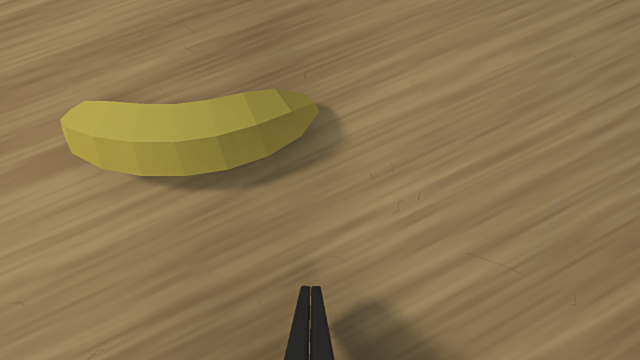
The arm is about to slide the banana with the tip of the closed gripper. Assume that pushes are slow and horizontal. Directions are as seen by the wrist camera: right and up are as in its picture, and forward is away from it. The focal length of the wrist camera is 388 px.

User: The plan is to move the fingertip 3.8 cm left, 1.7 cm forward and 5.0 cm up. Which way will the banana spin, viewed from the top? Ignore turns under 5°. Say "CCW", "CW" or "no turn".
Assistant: CCW
